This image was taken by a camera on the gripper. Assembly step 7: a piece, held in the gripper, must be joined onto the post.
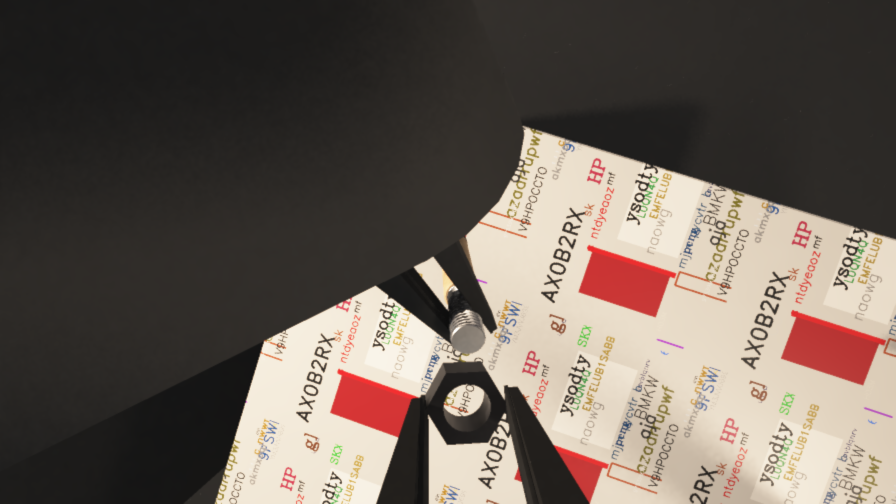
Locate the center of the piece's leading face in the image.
(462, 394)
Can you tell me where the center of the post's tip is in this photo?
(468, 339)
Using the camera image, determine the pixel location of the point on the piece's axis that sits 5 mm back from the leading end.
(465, 402)
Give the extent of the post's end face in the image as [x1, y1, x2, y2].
[451, 325, 485, 354]
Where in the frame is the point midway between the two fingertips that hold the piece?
(465, 403)
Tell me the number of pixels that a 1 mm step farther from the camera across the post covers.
3.1
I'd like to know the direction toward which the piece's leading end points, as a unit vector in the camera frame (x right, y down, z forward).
[-0.09, -0.02, 1.00]
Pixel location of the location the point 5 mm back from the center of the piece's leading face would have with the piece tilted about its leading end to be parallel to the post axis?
(463, 409)
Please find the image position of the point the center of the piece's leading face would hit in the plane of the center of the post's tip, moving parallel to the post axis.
(457, 351)
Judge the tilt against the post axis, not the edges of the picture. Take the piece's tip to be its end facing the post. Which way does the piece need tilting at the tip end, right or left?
Right
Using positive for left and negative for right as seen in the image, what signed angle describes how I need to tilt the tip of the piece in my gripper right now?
-6°
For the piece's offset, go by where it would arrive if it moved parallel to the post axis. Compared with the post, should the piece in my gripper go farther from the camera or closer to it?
It should go closer to the camera.
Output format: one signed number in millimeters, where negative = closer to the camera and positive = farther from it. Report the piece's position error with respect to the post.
3
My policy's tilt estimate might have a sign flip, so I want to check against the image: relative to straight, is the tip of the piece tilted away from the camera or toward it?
The tip is tilted away from the camera.
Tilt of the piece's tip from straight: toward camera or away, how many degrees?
Away, 19°
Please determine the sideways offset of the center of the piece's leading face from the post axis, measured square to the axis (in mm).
5 mm
